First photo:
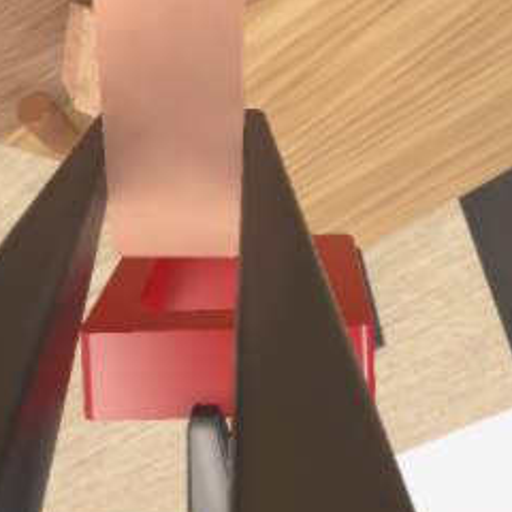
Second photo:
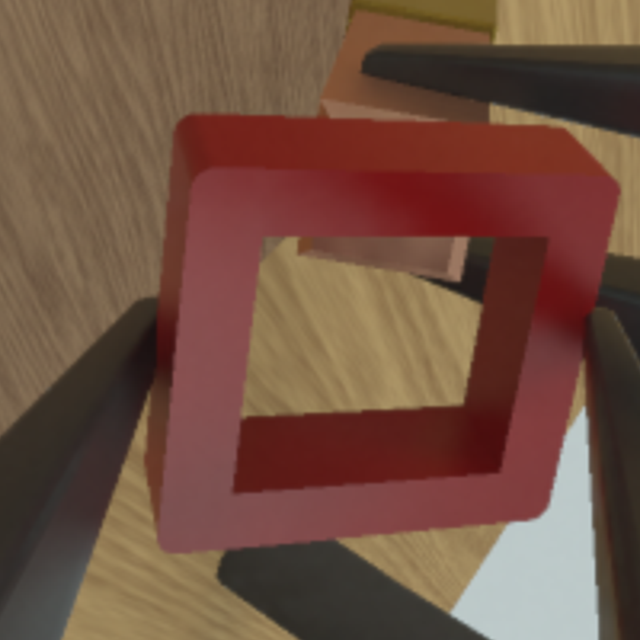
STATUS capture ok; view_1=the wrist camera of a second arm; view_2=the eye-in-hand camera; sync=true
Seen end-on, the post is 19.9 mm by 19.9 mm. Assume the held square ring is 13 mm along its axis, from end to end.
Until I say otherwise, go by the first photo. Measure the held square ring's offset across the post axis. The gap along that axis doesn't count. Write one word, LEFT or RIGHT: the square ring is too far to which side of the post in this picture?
RIGHT
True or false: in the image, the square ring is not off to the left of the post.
True
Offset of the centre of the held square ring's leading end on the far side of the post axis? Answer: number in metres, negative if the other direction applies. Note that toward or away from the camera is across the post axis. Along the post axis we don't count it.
0.001
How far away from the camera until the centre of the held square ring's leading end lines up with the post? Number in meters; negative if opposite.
-0.001
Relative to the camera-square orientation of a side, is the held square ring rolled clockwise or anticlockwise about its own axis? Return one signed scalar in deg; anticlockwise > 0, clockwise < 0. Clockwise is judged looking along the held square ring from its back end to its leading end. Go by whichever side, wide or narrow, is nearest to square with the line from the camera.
5
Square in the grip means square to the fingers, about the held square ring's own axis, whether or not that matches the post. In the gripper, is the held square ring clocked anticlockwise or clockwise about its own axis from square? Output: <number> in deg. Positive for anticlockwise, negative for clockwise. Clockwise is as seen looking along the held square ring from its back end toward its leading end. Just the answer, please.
-9
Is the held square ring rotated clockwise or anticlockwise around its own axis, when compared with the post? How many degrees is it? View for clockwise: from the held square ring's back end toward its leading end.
anticlockwise, 1 degree
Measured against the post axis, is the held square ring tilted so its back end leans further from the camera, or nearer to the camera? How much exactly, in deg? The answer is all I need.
nearer, 20 degrees
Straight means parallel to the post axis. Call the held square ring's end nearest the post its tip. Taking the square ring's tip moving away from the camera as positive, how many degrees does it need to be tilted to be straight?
-20°
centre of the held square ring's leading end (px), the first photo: (234, 275)
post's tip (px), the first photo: (183, 224)
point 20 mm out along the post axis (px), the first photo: (187, 322)
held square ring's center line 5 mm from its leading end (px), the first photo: (235, 304)
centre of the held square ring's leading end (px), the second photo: (359, 299)
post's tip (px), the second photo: (390, 198)
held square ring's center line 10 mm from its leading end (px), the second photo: (382, 347)
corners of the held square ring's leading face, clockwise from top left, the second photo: (174, 110), (574, 125), (506, 449), (142, 475)
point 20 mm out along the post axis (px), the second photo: (377, 268)
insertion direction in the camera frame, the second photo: [-0.04, -0.33, 0.94]
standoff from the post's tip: 0.011 m
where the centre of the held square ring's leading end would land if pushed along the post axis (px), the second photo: (368, 258)
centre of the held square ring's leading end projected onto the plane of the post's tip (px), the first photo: (233, 219)
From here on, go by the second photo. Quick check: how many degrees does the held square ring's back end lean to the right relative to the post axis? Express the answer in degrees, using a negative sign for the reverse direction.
20
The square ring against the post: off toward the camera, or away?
away
